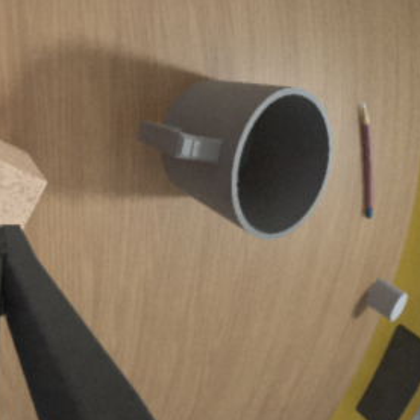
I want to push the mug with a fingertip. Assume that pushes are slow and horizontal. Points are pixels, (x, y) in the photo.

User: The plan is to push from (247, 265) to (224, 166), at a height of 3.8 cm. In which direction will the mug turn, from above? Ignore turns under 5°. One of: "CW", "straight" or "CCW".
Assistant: CW
